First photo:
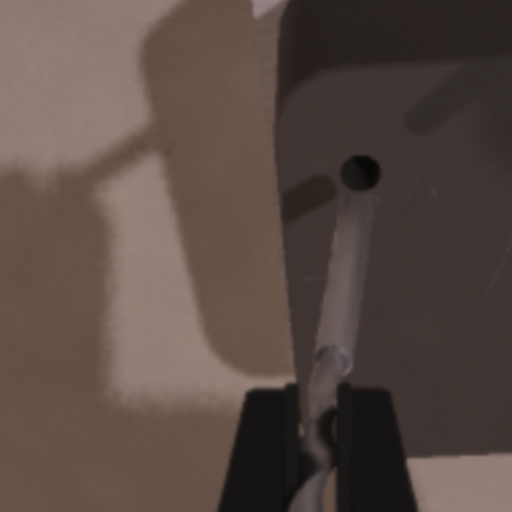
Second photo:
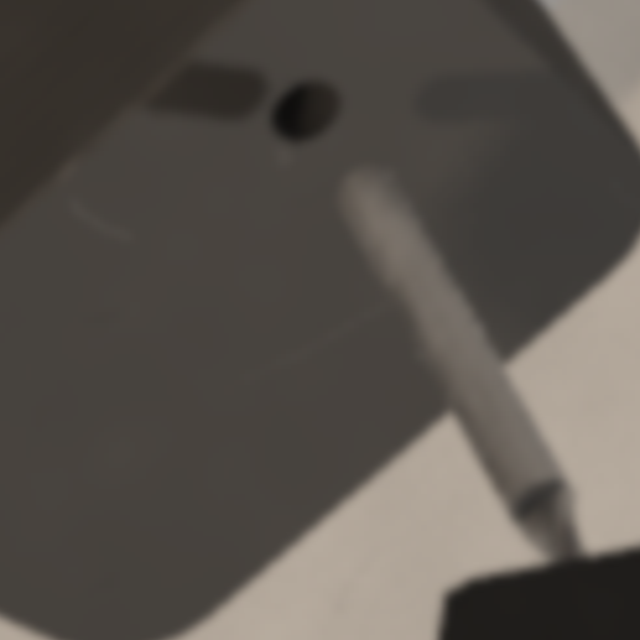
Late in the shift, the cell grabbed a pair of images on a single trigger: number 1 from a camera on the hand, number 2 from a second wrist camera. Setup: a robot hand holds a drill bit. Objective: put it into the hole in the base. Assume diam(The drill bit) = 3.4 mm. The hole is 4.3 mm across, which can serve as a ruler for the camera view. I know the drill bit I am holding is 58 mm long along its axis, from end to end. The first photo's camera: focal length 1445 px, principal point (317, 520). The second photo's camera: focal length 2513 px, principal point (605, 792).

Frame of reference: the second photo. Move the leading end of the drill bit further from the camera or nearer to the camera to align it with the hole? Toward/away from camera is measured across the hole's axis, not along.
Further
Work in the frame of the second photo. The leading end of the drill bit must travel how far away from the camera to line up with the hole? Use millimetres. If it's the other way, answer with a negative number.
0.7
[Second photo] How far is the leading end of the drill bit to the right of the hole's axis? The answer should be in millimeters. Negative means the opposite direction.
0.6
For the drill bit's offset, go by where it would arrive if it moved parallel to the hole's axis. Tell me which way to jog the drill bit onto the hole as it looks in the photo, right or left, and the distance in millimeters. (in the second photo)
Left, 0.6 millimeters
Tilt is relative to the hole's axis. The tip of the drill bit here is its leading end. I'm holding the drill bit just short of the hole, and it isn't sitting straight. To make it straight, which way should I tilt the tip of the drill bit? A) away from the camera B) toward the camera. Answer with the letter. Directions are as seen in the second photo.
B
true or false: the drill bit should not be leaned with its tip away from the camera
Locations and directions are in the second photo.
true
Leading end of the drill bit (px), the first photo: (356, 206)
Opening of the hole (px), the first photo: (360, 173)
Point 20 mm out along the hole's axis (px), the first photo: (365, 281)
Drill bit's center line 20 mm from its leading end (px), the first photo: (339, 322)
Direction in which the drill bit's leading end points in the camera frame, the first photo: [0.10, -0.68, 0.73]
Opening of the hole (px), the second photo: (305, 111)
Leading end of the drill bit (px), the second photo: (364, 188)
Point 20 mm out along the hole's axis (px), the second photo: (451, 354)
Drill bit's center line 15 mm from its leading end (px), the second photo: (463, 364)
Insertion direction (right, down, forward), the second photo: [-0.44, -0.77, 0.47]
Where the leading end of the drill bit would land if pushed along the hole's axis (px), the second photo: (310, 98)
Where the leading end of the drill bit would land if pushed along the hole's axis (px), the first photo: (355, 167)
